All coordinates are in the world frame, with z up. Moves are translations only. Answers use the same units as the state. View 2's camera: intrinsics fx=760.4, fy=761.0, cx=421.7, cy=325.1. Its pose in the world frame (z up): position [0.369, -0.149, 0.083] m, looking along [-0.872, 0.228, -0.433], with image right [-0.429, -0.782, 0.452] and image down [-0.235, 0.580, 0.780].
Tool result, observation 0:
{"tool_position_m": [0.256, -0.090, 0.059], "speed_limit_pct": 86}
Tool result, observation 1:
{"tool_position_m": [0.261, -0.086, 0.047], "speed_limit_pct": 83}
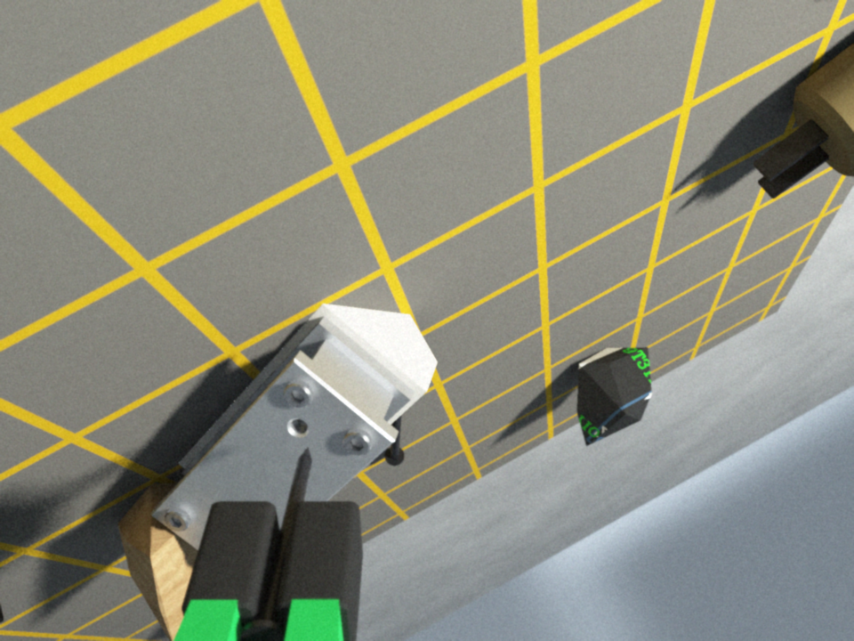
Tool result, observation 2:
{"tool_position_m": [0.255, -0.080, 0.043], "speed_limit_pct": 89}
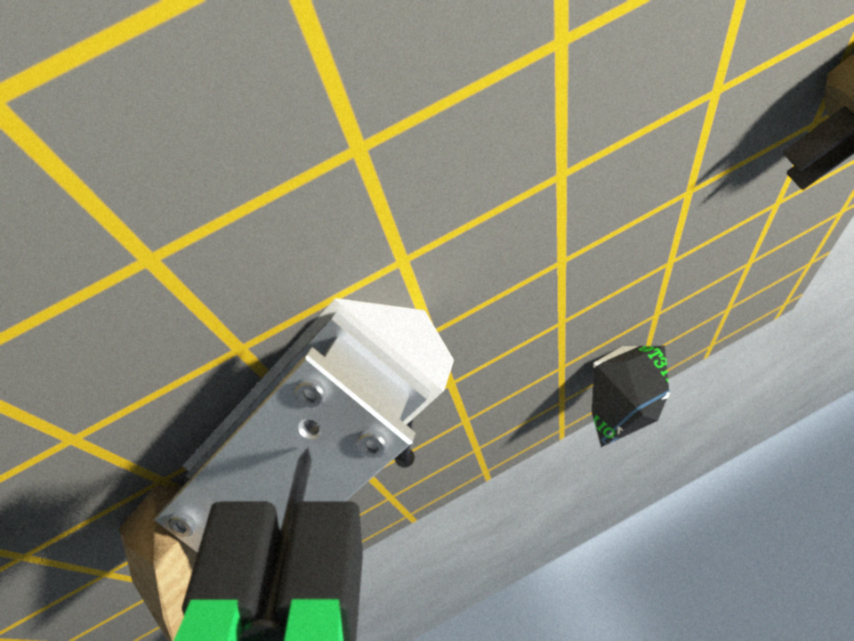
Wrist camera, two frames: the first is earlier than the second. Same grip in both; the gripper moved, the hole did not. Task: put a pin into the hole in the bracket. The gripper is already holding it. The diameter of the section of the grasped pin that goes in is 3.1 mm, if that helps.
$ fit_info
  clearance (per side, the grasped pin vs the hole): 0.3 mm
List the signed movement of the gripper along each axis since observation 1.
[-0.006, 0.006, -0.004]

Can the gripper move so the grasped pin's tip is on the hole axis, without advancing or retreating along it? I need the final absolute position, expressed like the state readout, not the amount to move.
[0.257, -0.083, 0.041]

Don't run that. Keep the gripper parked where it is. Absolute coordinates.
[0.255, -0.080, 0.043]
